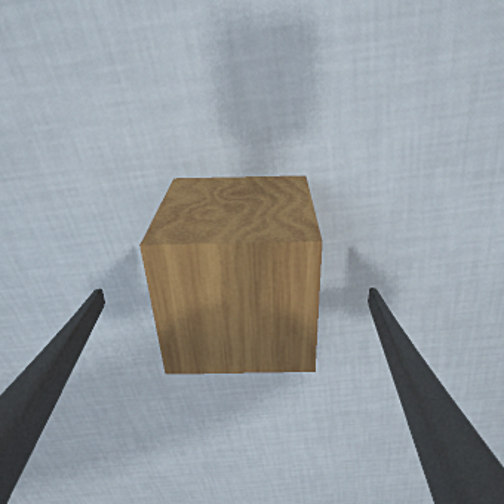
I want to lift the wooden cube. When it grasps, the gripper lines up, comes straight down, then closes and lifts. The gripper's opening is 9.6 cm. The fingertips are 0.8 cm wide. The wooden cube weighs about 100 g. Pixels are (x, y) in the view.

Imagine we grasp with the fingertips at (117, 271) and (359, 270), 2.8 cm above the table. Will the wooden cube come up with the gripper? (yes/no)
yes
